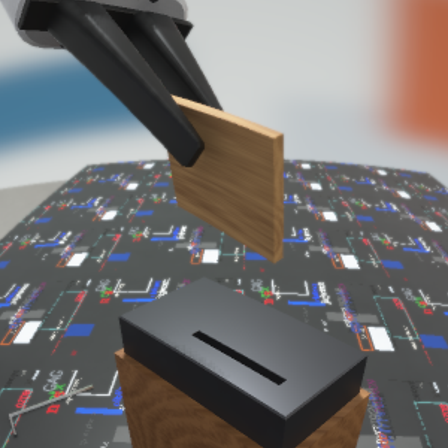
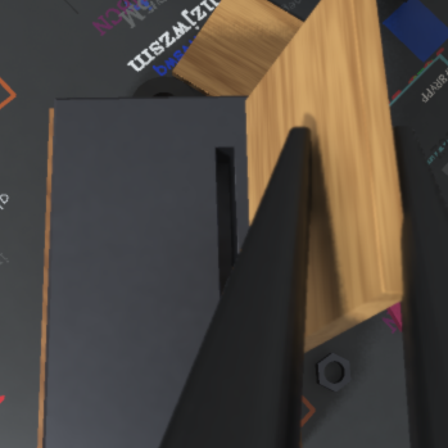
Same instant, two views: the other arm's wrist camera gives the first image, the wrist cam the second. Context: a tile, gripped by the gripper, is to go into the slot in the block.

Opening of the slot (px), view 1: (236, 355)
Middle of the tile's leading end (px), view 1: (226, 229)
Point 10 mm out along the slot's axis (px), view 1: (236, 337)
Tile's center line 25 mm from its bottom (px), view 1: (221, 177)
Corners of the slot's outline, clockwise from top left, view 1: (191, 334), (198, 330), (286, 379), (279, 385)
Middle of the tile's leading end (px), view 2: (260, 224)
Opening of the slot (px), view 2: (228, 247)
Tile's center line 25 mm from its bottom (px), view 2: (308, 178)
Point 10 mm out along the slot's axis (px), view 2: (231, 242)
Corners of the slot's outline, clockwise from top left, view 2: (215, 147), (233, 146), (241, 355), (222, 356)
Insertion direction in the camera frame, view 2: [-0.17, 0.33, 0.93]
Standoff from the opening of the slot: 62.6 mm
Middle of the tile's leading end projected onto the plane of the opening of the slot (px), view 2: (235, 260)
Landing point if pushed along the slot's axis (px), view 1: (227, 353)
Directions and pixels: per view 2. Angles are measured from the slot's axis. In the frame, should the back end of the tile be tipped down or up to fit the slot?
down
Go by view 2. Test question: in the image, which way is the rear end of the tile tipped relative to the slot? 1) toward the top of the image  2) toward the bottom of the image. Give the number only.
1
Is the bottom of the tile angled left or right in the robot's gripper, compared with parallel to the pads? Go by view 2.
Left
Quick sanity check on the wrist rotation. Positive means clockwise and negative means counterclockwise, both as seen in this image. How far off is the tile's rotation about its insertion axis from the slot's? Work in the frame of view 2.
3°
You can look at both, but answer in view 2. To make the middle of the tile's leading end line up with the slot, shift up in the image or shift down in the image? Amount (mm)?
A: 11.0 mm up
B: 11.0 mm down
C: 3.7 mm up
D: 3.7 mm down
C
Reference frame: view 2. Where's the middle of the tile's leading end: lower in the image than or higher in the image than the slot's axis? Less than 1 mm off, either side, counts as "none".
Lower
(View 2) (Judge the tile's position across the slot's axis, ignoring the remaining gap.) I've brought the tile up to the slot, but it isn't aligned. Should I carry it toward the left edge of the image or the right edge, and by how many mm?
The left edge, 2.0 mm
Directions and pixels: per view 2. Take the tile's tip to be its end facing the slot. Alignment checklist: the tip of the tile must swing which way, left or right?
right
